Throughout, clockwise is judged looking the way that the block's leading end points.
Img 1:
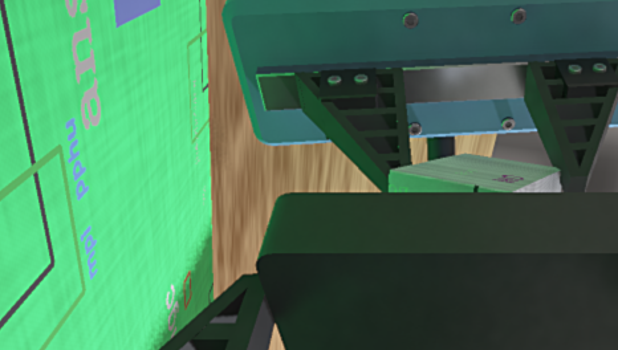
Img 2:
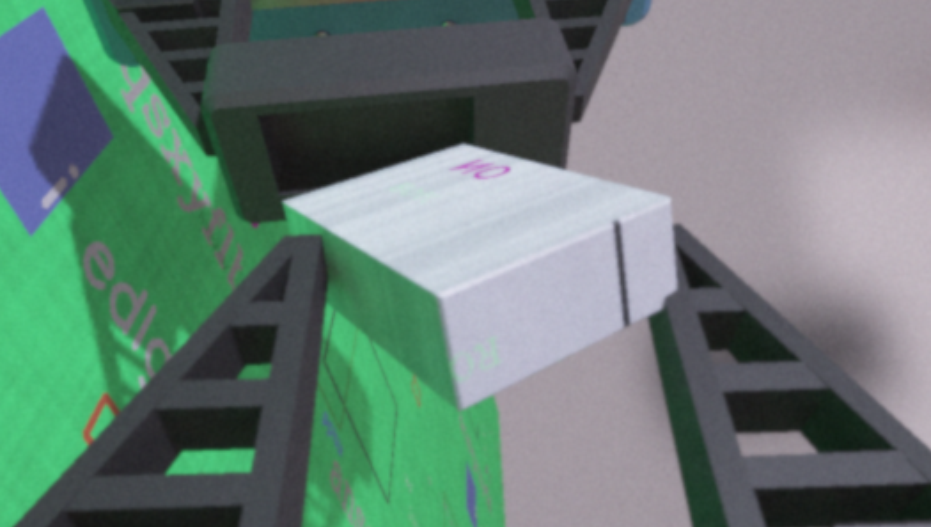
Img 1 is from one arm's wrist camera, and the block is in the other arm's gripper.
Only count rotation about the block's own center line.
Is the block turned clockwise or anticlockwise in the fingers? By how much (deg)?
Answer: anticlockwise, 8.9 deg
